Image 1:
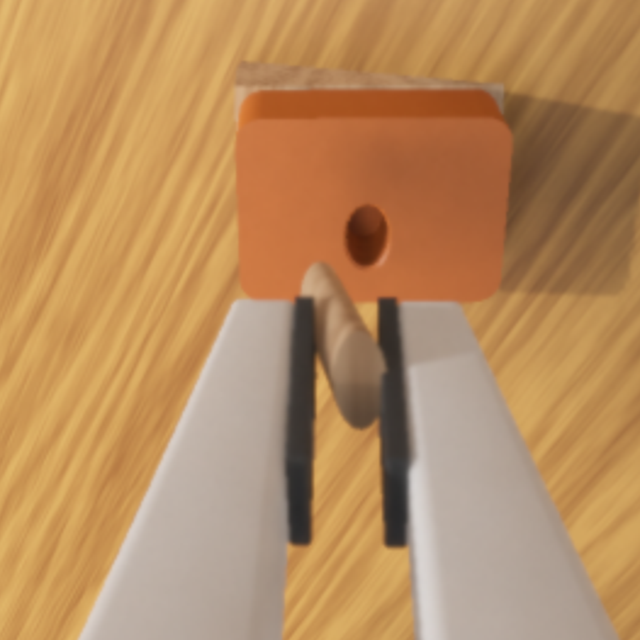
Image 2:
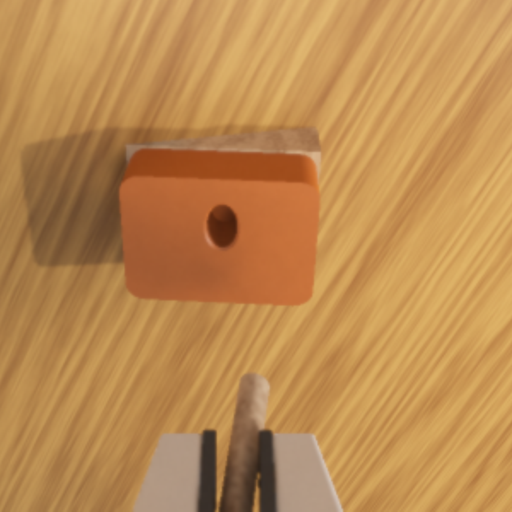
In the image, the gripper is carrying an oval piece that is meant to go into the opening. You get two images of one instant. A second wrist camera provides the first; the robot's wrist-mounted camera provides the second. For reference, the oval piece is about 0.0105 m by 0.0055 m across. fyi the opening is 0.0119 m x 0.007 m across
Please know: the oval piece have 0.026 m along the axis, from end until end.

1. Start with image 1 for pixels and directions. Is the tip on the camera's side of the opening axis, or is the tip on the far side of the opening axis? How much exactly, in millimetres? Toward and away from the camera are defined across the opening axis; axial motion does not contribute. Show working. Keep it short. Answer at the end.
Image 1: tip at (322, 300), opening at (367, 237)
Image 2: tip at (254, 384), opening at (221, 228)
Let g be the gap along the axis, d the offset away from image 1's camera, and s the offset to the right in image 1
s ≈ -7.3 mm
In image 1 it looks 7.3 mm out along the axis: 0.54 g + 0.84 d + 0.04 s = 7.3
In image 2 it looks 27.2 mm out along the axis: 0.63 g - 0.77 d + 0.13 s = 27.2
Solving: g = 31.2 mm, d = -11.0 mm
So: 11.0 mm to the camera's side
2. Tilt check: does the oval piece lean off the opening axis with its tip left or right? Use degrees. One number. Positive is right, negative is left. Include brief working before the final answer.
Tip at (322, 300)
20 mm back along its center line: (349, 358)
If it were straight, that would be at (326, 411)
The difference has a component of 27.5 px right
At about 9.14 px/mm, that's 27.5 / 9.14 = 3.0 mm
Its tail end leans asin(3.0 / 20) = 9° that way, so its tip points left
So: -9
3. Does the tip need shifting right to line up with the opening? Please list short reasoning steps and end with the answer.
Tip at (322, 300), opening at (367, 237)
Gap along the axis ≈ 31.4 mm
Pushed straight in, it lands at (317, 182)
Its miss has a component of 45.1 px left
Scale that way ≈ 6.15 px/mm
Offset = 45.1 / 6.15 = 7.3 mm
So: yes
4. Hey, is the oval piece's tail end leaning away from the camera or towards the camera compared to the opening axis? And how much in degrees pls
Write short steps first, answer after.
Tip at (322, 300)
20 mm back along its center line: (349, 358)
If it were straight, that would be at (326, 411)
The difference has a component of 43.5 px towards the camera
At about 7.32 px/mm, that's 43.5 / 7.32 = 5.9 mm
Its tail end leans asin(5.9 / 20) = 17° that way, so its tip points away from the camera
So: 17° towards
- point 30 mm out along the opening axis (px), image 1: (382, 358)
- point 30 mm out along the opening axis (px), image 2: (210, 334)
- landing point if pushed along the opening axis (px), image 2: (257, 266)
